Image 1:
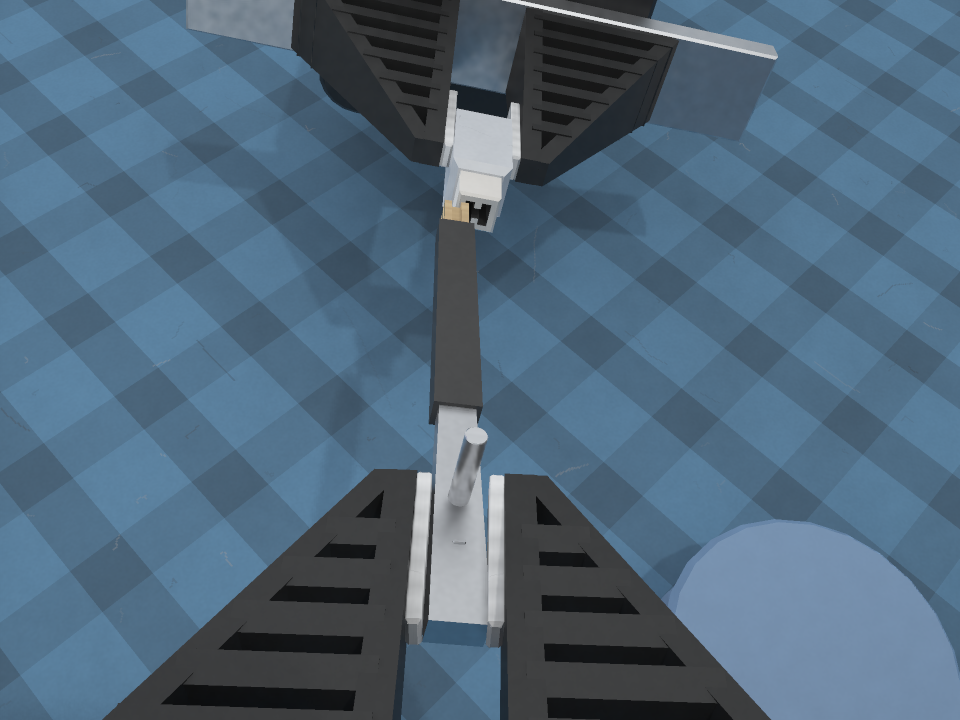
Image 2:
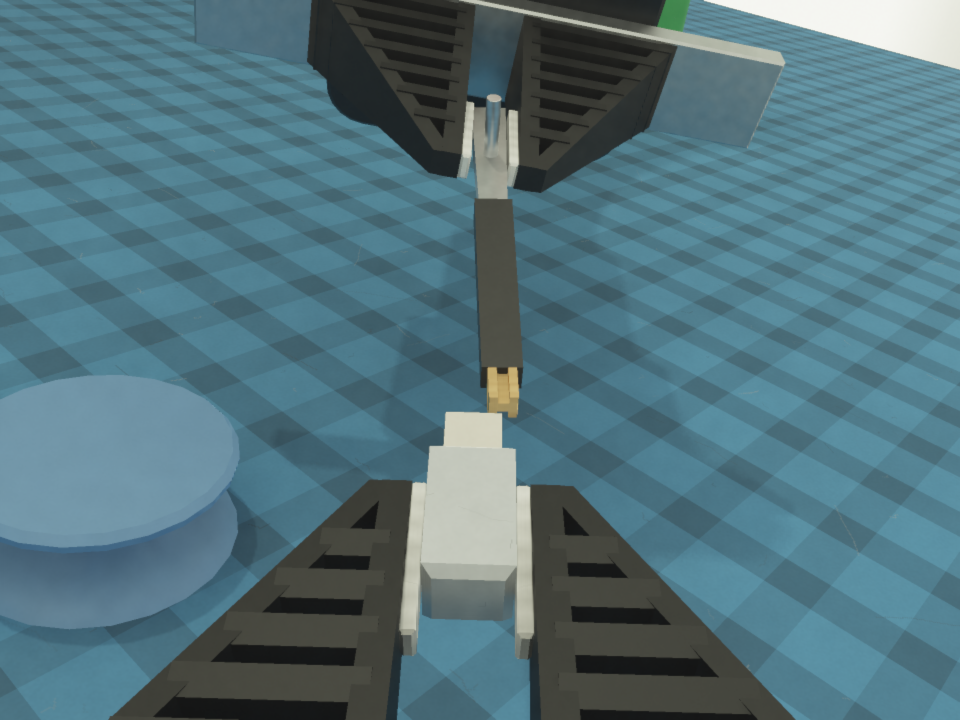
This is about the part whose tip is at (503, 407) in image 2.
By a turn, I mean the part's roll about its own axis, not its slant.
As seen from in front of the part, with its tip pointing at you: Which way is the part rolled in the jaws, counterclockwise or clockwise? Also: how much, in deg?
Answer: 9° counterclockwise
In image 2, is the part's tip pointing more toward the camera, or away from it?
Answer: toward
